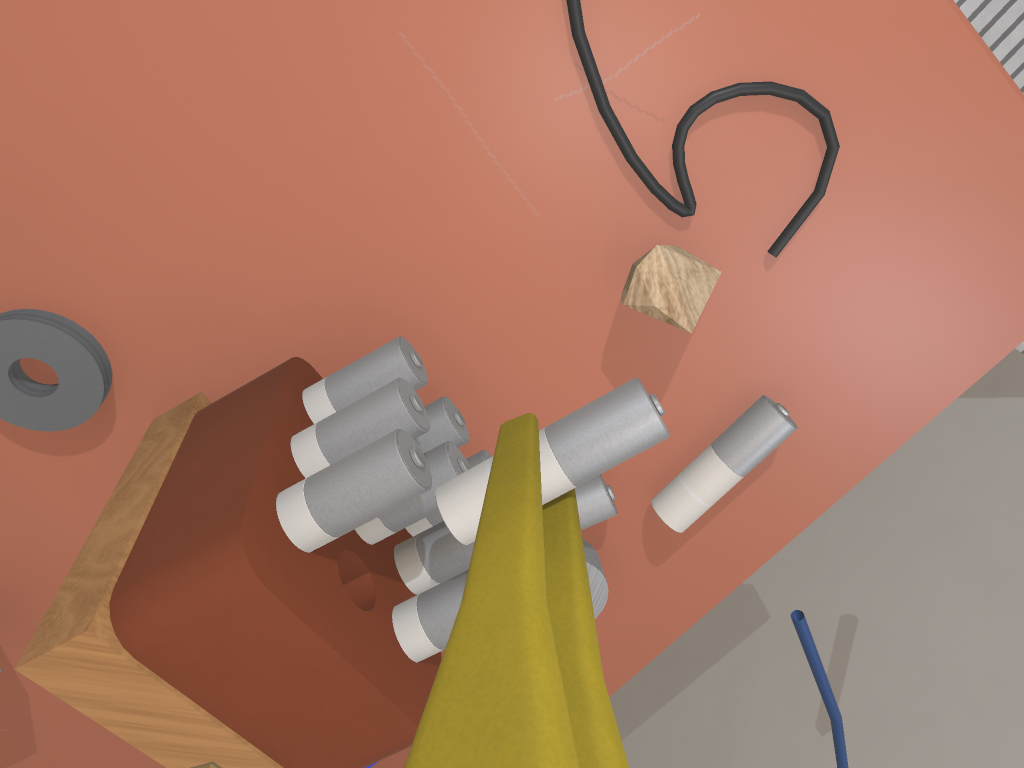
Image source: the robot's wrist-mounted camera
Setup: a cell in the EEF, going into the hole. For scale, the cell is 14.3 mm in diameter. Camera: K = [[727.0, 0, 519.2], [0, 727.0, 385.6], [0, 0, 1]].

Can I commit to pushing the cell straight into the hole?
No. Shift the cell 3.2 mm toward the bottom of the picture and 2.3 mm to the far side. Then slide it straight in.
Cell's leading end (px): (451, 516)
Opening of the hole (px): (357, 580)
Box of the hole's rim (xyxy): [338, 550, 376, 611]

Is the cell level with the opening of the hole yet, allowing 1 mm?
No
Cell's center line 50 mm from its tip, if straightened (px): (657, 410)
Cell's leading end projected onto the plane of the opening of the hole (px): (347, 569)
